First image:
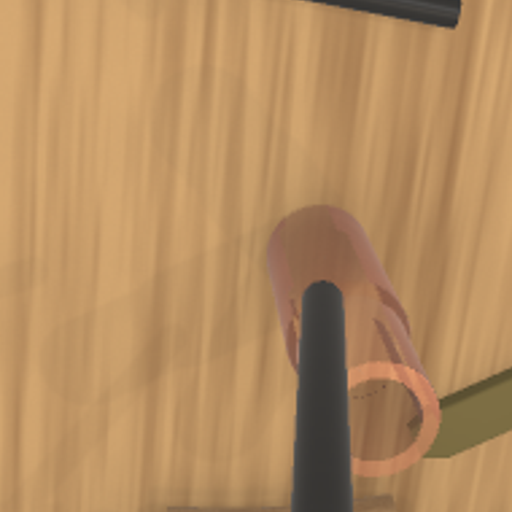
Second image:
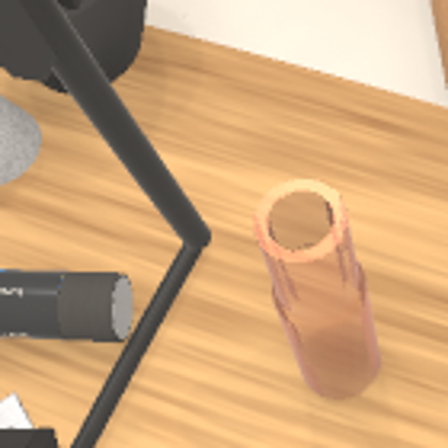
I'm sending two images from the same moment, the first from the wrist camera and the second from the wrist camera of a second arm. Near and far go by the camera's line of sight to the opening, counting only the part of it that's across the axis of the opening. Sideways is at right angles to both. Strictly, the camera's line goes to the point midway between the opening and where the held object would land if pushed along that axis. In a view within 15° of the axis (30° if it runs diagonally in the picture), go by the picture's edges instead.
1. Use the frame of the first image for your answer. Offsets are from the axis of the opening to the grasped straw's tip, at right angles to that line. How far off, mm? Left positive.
2.0 mm
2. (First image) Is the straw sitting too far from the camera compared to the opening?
No
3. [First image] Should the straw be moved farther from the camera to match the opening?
Yes
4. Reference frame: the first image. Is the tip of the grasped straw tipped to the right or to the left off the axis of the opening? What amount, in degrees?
Right, 6°
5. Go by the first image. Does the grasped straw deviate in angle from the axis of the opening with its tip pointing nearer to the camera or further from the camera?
Further
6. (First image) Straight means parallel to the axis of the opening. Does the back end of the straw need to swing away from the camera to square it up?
Yes
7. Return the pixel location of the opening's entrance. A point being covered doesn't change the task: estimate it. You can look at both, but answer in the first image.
(377, 420)
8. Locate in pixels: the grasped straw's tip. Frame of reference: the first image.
(322, 300)
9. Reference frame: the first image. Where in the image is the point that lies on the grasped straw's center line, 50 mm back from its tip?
(322, 439)
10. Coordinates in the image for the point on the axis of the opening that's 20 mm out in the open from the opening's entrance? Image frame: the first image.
(398, 478)
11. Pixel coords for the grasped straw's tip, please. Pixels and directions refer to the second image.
(197, 237)
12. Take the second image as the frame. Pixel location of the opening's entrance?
(300, 220)
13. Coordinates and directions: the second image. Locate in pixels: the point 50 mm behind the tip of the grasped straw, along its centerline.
(124, 137)
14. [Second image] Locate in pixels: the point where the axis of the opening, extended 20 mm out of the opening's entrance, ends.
(287, 174)
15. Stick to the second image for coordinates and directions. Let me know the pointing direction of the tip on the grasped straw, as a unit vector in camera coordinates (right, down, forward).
[0.02, 0.34, 0.94]
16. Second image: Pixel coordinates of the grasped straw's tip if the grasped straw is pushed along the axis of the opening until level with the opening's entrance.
(197, 238)
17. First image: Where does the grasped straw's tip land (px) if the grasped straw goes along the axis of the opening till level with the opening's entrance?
(322, 299)
